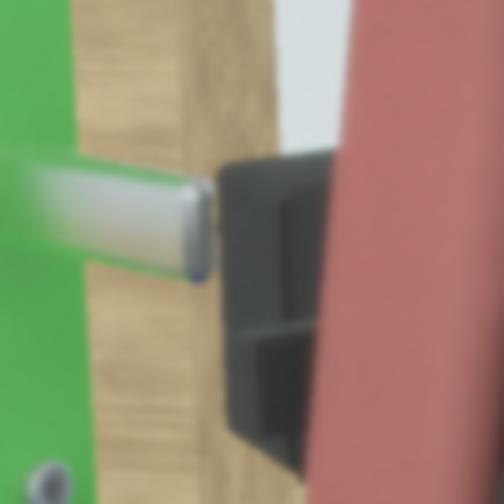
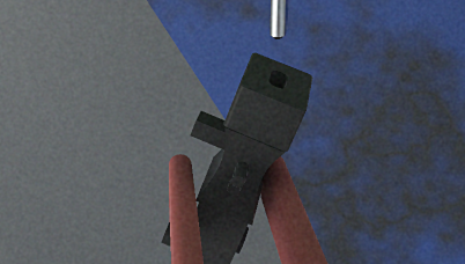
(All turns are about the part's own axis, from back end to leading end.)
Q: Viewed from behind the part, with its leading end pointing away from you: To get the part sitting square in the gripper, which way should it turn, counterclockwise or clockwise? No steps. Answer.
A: Clockwise
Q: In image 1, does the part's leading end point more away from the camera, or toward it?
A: Away
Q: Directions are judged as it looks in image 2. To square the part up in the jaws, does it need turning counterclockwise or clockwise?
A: Counterclockwise
